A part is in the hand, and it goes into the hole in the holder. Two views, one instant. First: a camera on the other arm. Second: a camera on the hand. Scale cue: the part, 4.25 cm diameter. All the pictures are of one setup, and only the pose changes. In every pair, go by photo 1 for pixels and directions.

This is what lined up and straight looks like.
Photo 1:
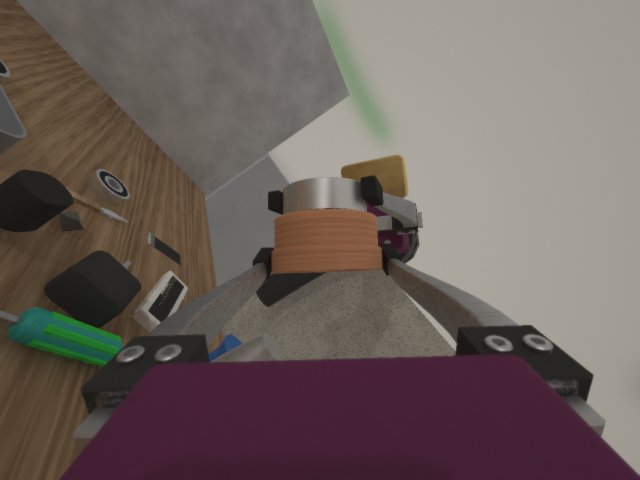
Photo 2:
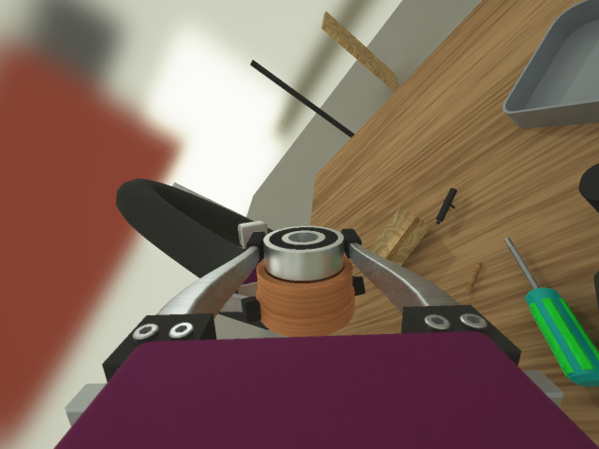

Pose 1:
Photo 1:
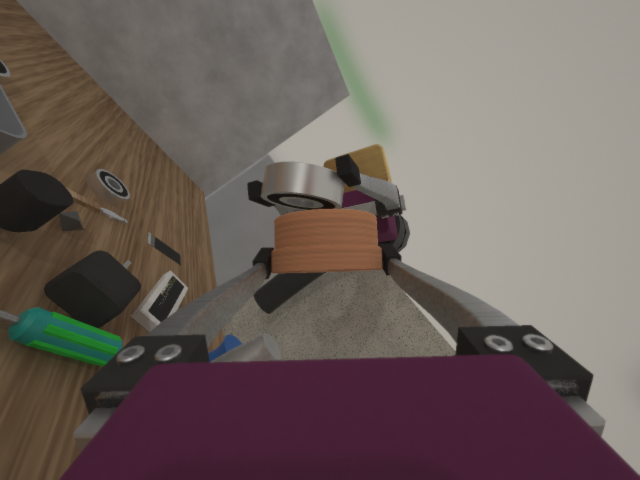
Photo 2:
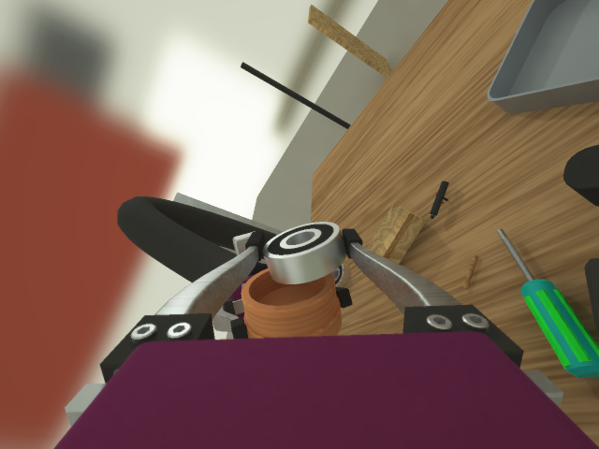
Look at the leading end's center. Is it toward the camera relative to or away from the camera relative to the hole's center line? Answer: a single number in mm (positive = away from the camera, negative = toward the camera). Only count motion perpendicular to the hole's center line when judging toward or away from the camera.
3.5
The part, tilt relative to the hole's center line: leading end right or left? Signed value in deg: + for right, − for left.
-9
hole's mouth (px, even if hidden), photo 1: (325, 220)

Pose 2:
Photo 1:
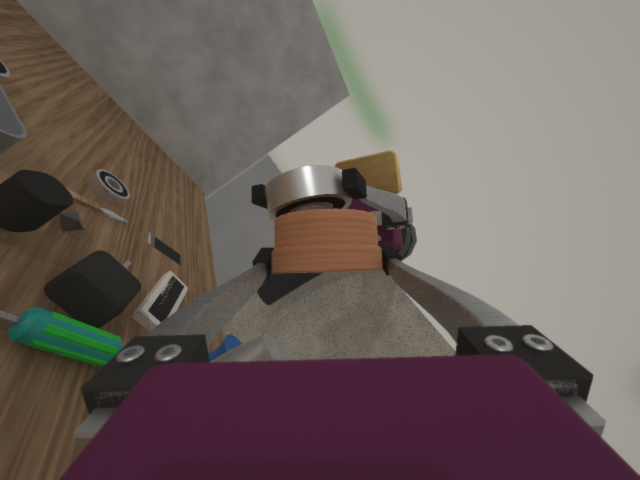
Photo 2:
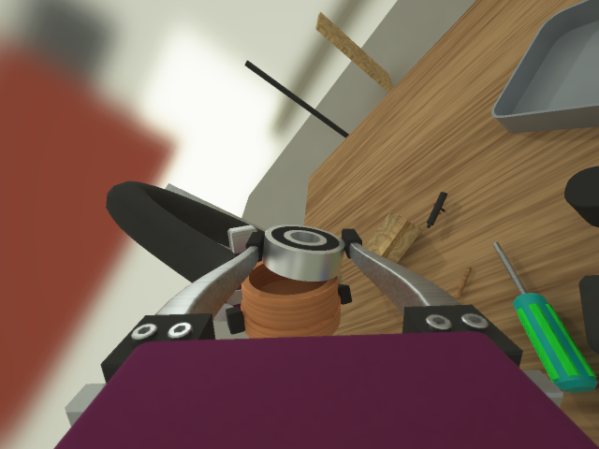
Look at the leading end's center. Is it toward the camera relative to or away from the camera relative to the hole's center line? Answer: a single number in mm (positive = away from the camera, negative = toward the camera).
-0.4
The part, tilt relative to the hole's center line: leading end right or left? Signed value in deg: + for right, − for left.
9
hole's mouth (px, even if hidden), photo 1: (325, 220)

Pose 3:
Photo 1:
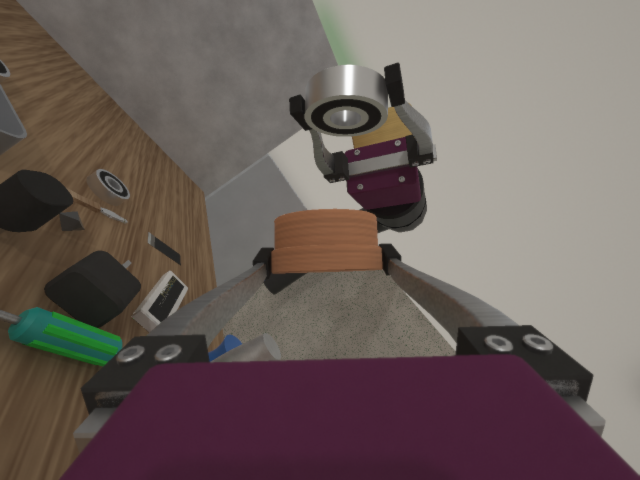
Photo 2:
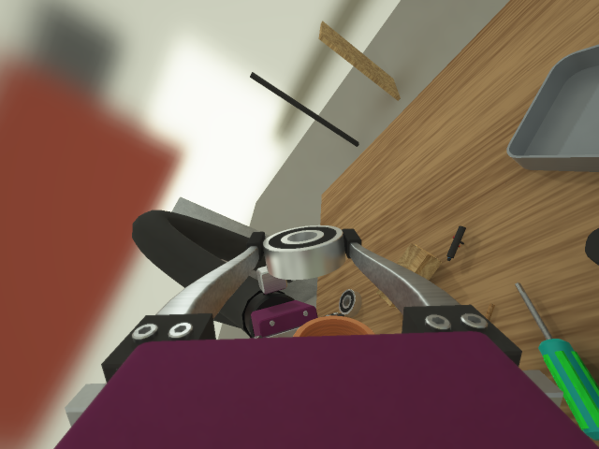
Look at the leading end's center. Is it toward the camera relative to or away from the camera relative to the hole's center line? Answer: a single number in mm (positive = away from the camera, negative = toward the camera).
-3.7
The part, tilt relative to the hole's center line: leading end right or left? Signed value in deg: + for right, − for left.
-4
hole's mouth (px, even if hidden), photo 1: (325, 220)

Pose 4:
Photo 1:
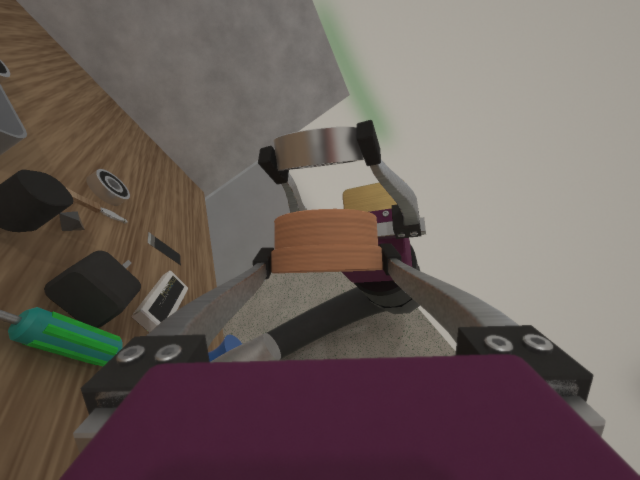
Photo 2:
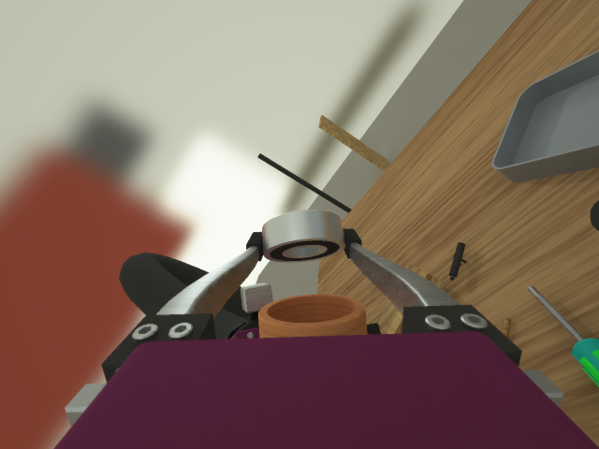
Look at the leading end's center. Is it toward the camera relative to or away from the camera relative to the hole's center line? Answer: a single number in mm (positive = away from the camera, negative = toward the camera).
-7.2
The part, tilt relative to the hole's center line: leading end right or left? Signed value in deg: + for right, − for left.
5
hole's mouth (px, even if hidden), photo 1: (325, 220)
